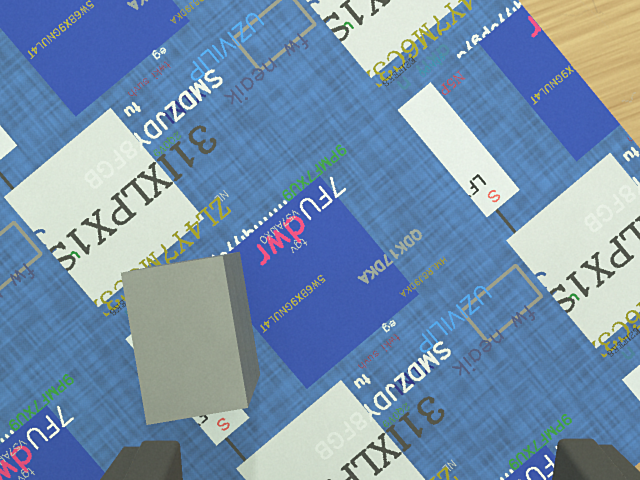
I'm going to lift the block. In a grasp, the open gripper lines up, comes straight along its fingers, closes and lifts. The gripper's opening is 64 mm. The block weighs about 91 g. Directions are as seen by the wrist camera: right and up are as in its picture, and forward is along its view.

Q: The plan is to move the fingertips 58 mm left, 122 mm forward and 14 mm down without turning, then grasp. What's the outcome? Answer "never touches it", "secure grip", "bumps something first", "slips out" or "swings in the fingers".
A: secure grip
